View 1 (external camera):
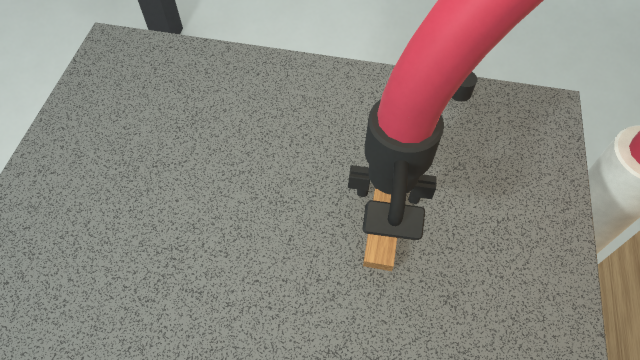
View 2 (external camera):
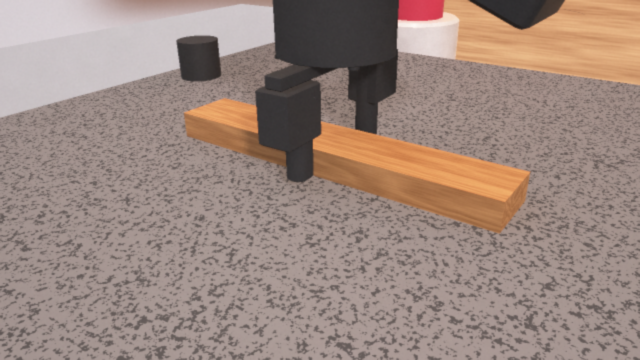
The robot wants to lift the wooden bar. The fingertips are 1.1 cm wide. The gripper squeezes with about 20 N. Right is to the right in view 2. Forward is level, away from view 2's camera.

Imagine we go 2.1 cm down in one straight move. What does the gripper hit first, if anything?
The table
